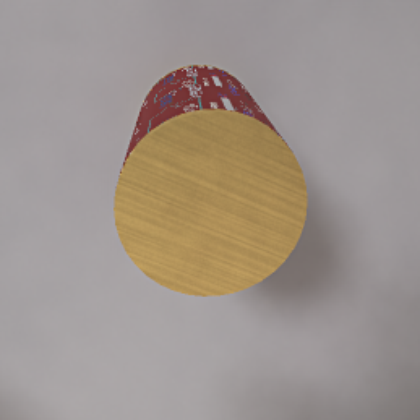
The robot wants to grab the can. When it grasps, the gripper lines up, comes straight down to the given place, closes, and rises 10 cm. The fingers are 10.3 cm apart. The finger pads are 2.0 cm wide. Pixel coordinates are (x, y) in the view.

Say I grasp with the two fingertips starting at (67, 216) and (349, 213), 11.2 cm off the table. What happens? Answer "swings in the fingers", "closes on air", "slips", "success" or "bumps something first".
success
